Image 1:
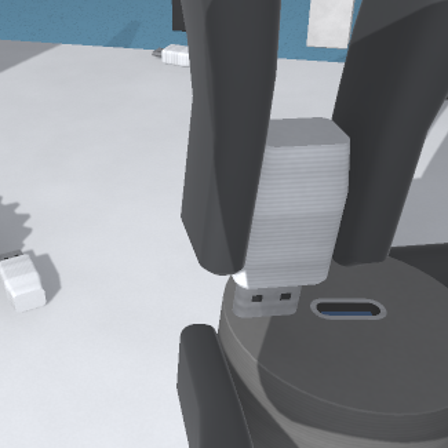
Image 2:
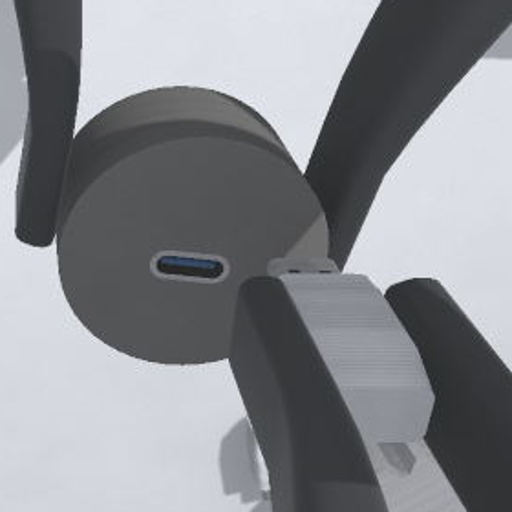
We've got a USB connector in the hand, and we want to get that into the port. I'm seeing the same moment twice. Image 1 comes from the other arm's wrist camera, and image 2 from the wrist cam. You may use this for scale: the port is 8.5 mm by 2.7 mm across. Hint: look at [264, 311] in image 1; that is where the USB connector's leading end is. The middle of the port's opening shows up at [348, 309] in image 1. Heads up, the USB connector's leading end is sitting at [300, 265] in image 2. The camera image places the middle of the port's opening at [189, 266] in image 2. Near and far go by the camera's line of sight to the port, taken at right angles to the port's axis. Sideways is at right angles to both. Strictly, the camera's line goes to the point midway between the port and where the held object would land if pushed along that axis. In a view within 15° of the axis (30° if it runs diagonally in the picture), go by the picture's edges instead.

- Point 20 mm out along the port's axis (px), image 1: [384, 180]
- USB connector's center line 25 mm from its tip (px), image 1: [297, 136]
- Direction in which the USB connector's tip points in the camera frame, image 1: [0.00, 0.84, 0.54]
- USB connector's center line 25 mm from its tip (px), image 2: [377, 411]
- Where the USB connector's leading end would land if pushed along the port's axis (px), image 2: [294, 254]
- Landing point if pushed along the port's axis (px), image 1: [261, 325]
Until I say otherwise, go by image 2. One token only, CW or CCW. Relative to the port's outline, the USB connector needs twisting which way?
CW
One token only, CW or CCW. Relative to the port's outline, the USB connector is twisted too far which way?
CCW
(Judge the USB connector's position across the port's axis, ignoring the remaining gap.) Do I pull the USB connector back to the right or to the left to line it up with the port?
left
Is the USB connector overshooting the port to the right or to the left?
right
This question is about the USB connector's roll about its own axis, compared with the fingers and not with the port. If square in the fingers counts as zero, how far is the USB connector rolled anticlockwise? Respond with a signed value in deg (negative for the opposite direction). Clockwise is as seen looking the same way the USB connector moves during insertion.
0
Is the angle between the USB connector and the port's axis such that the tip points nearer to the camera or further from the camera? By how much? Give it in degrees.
0°
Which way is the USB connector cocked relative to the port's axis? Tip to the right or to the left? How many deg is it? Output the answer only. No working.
0°
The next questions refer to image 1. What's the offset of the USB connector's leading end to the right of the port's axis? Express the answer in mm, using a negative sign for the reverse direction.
-10.0
